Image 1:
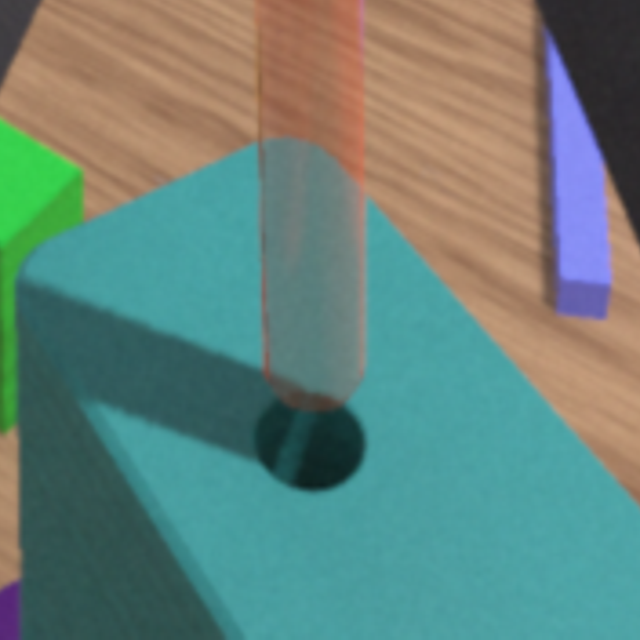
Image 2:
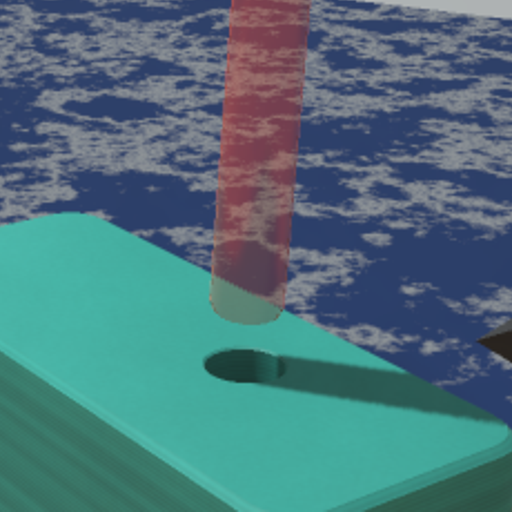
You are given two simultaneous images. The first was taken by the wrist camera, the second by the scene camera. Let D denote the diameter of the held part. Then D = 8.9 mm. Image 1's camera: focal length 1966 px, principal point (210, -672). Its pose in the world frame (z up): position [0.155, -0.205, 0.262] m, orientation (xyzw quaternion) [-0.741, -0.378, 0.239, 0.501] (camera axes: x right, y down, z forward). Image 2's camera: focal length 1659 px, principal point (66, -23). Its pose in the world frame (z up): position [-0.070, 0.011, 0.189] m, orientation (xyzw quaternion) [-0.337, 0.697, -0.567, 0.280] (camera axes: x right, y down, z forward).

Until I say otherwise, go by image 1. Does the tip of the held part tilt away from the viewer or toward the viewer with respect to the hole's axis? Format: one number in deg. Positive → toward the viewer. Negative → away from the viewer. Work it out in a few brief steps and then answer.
If it were straight, the held part would be seen about 40° from end-on
It's seen about 43° from end-on
Its rear end leans 43 - 40 = 3° away from the viewer, so its tip points toward the viewer
Answer: 3
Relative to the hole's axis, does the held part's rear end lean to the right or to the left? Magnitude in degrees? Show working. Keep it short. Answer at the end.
Tip at (313, 372)
30 mm back along its center line: (310, 94)
If it were straight, that would be at (330, 109)
The difference has a component of 21.2 px to the left
At about 12.17 px/mm, that's 21.2 / 12.17 = 1.7 mm
Its rear end leans asin(1.7 / 30) = 3° that way, so its tip points to the right
Answer: Left, 3 degrees
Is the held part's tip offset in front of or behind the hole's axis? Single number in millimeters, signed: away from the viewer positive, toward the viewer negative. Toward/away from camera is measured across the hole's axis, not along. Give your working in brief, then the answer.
Image 1: tip at (313, 372), hole at (309, 438)
Image 2: tip at (246, 309), hole at (245, 364)
Let g be the gap along the axis, d the offset away from image 1's camera, and s the offset to the right in image 1
s ≈ 0.0 mm
In image 1 it looks 5.1 mm out along the axis: 0.62 g + 0.79 d = 5.1
In image 2 it looks 6.4 mm out along the axis: 0.91 g - 0.42 d - 0.01 s = 6.4
Solving: g = 7.4 mm, d = 0.7 mm
Answer: 0.7
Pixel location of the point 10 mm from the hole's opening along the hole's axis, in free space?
(314, 357)
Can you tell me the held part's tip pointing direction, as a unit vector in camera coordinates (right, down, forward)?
[0.03, 0.94, 0.33]
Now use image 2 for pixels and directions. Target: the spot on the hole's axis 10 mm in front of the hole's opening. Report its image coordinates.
(246, 286)
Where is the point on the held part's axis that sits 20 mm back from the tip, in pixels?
(258, 151)
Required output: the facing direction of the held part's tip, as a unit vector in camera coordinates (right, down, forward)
[-0.05, 0.97, 0.25]
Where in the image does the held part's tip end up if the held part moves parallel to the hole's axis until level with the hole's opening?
(245, 366)
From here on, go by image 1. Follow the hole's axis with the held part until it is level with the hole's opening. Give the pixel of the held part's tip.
(310, 431)
